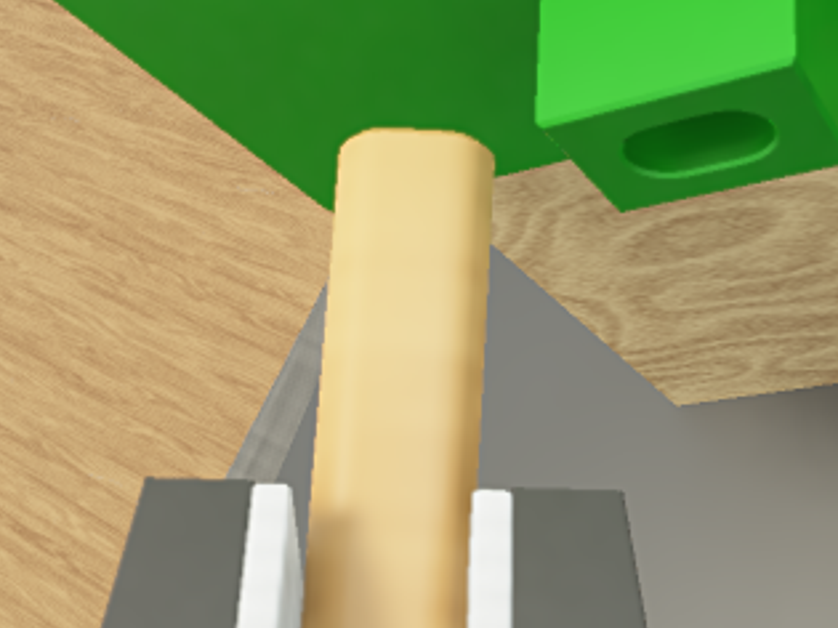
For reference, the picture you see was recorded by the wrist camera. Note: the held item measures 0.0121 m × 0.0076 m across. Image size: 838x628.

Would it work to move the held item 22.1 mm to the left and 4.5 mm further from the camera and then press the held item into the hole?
No. That move goes the wrong way. Turn the held item 30 deg anticlockwise, as seen from its back end. Move the held item 22.1 mm to the right and 4.5 mm further from the camera. Then push it straight in.
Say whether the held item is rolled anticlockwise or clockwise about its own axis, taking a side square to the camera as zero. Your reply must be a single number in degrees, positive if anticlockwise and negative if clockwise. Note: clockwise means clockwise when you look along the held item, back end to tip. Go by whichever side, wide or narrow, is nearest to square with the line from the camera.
3
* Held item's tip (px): (417, 150)
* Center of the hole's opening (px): (697, 146)
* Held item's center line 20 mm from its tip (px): (401, 389)
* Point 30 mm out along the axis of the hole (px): (694, 503)
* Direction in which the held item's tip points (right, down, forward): [0.06, -0.96, 0.26]
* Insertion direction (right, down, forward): [0.06, -0.96, 0.26]
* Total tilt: 0 deg
